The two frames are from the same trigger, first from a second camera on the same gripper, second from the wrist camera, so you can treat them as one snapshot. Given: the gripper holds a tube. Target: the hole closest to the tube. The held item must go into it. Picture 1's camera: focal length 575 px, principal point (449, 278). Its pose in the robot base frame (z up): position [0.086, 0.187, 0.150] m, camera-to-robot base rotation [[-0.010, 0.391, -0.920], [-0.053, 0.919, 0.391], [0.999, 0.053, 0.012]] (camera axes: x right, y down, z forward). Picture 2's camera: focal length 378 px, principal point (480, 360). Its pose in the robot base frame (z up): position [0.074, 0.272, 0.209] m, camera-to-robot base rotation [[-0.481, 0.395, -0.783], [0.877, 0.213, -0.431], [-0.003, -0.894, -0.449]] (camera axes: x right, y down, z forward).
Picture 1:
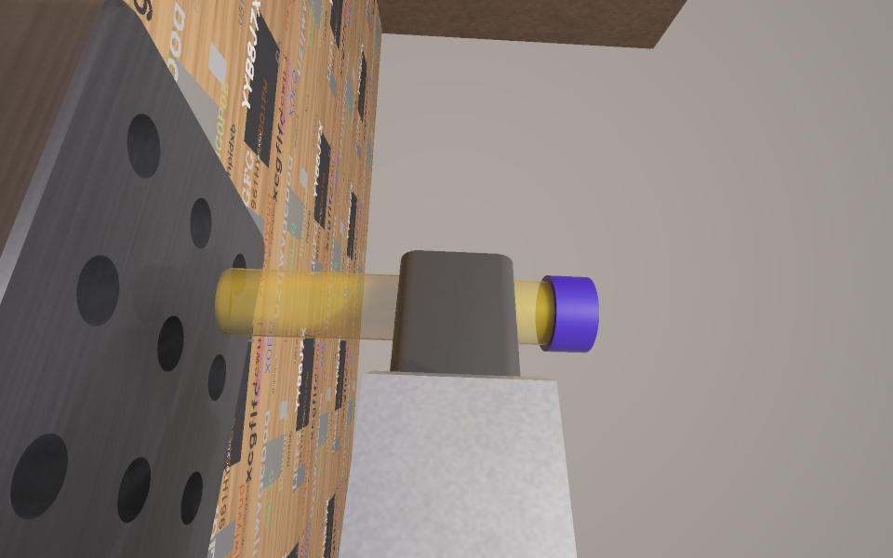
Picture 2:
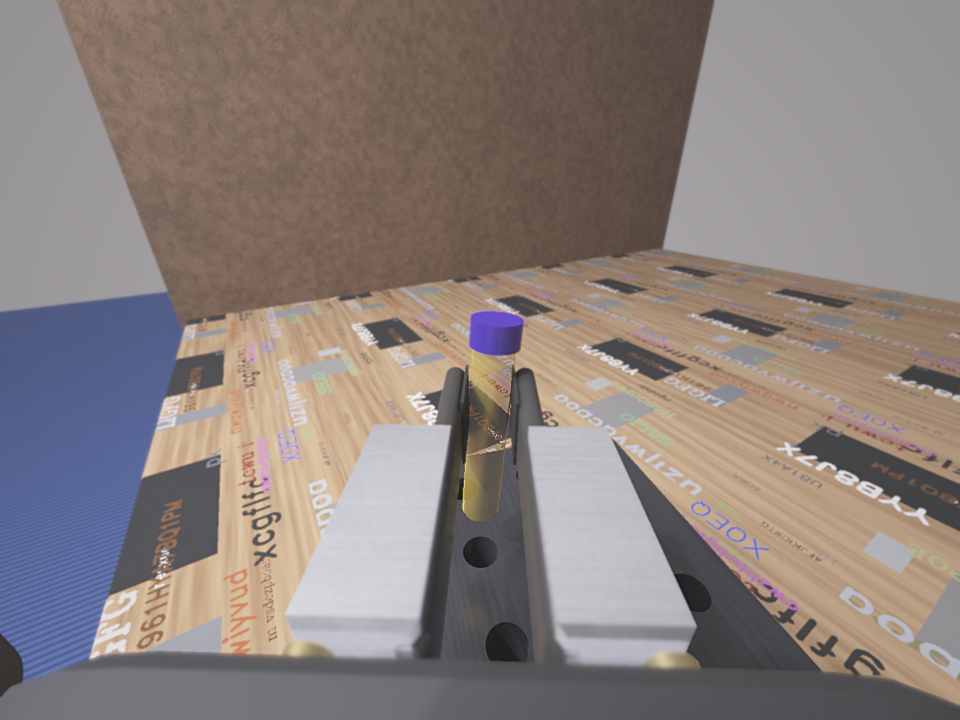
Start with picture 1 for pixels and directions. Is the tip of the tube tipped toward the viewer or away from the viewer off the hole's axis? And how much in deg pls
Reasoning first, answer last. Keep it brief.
If it were straight, the tube would be seen about 69° from end-on
It's seen about 75° from end-on
Its rear end leans 75 - 69 = 6° away from the viewer, so its tip points toward the viewer
Answer: toward, 6 deg
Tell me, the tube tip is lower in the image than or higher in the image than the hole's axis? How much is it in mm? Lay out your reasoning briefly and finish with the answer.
Tip at (223, 301), hole at (99, 290)
Gap along the axis ≈ 21.2 mm
Pushed straight in, it lands at (97, 294)
Its miss has a component of 4.1 px toward the bottom of the picture
Scale that way ≈ 5.97 px/mm
Offset = 4.1 / 5.97 = 0.7 mm
Answer: lower, 0.7 mm
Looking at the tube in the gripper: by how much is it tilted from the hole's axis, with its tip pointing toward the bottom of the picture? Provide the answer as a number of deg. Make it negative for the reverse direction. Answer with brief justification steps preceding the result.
Tip at (223, 301)
50 mm back along its center line: (515, 312)
If it were straight, that would be at (520, 316)
The difference has a component of 4.4 px toward the top of the picture
At about 5.78 px/mm, that's 4.4 / 5.78 = 0.8 mm
Its rear end leans asin(0.8 / 50) = 1° that way, so its tip points toward the bottom of the picture
Answer: 1
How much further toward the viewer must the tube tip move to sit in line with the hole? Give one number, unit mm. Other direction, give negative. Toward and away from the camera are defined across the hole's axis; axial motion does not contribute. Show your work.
Picture 1: tip at (223, 301), hole at (99, 290)
Picture 2: tip at (480, 509), hole at (480, 551)
Let g be the gap along the axis, d the offset away from picture 1's camera, and s the offset downward in picture 1
s ≈ 0.7 mm
In picture 1 it looks 18.0 mm out along the axis: 0.86 g + 0.51 d = 18.0
In picture 2 it looks 0.0 mm across the axis (right is positive): 0.82 d + 0.57 s = 0.0
Solving: g = 21.2 mm, d = -0.5 mm
Answer: -0.5
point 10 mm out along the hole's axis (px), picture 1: (158, 293)
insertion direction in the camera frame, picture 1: [-1.00, -0.05, -0.01]
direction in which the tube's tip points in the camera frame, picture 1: [-0.99, -0.04, -0.11]
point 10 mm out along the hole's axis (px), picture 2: (480, 531)
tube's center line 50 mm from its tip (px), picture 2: (493, 364)
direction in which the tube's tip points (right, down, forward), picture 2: [-0.07, 0.92, 0.39]
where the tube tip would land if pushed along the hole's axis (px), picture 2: (480, 553)
